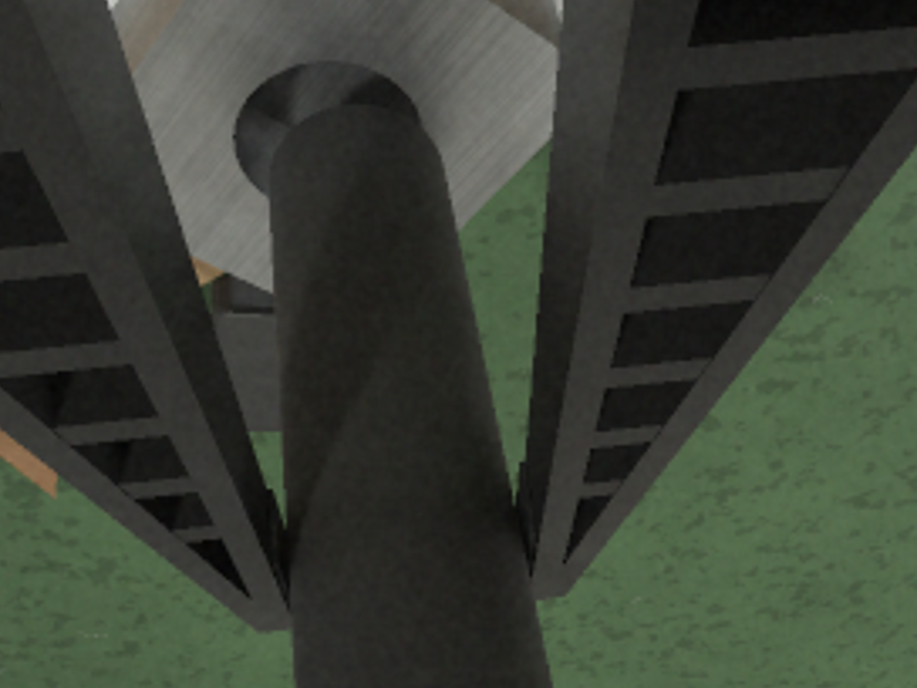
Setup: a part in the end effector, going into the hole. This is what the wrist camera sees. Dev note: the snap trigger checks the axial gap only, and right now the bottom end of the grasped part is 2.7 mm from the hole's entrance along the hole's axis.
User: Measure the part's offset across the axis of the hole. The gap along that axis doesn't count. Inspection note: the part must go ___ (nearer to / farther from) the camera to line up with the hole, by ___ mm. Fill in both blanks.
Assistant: Nearer to, 4.5 mm

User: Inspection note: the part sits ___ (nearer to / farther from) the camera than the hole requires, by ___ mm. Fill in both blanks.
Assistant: Farther from, 4.5 mm

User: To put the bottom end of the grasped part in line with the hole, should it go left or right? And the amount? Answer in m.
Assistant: 0.0028 m left

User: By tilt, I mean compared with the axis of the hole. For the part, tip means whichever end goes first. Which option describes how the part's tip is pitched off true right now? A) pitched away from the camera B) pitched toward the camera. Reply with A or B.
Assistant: A

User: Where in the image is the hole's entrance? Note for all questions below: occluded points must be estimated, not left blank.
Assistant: (329, 142)

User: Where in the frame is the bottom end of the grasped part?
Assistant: (357, 185)

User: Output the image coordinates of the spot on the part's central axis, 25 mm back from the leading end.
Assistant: (374, 311)

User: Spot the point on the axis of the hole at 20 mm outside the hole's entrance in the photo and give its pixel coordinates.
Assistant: (340, 261)

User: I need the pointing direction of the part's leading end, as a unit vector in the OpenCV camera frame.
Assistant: [-0.14, -0.75, 0.65]

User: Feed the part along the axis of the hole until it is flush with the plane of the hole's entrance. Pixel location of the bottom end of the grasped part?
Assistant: (356, 170)
